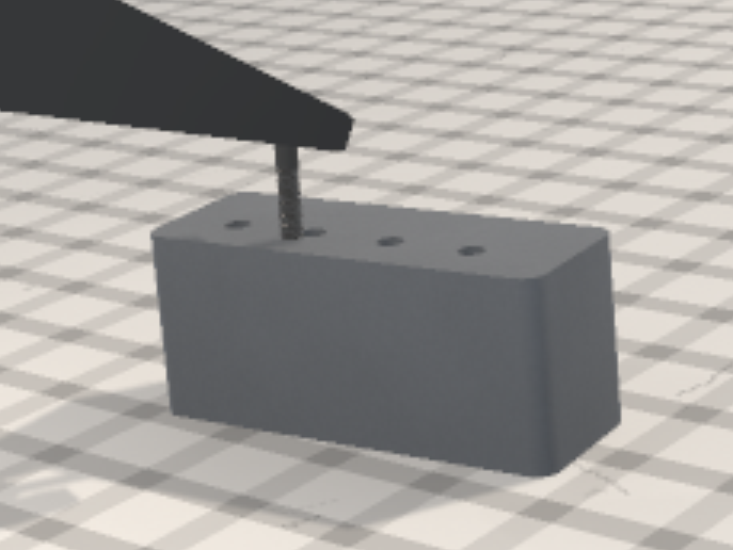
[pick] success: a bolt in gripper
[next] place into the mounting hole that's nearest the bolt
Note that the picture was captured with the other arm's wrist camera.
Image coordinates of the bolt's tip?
[292, 237]
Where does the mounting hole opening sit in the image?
[312, 233]
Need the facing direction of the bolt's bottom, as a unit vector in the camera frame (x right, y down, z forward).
[0.06, 0.98, 0.18]
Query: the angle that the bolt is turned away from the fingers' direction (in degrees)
66°
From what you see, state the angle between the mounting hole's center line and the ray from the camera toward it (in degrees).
73°
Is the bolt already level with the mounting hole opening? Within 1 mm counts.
yes
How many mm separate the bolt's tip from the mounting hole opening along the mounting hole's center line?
0.4 mm
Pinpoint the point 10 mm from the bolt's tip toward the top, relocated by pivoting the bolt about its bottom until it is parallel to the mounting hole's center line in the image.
[284, 160]
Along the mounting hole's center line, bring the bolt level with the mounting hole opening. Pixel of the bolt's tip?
[292, 240]
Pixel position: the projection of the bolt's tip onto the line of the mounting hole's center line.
[312, 229]
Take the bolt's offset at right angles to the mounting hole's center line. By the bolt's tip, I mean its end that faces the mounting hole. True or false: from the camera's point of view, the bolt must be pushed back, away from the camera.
True
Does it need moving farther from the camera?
Yes.
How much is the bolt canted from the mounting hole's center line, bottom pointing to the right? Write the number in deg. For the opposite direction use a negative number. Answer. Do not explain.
-1
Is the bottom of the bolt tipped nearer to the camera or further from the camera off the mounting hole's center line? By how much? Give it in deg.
Can't tell exactly from this view: probably between 17° nearer and 12° further. A closer look or another angle would help.
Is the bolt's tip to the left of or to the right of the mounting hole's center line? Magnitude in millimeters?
left, 2.6 mm
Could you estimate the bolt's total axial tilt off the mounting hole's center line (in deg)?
3°
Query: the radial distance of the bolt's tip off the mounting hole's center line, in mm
3.4 mm
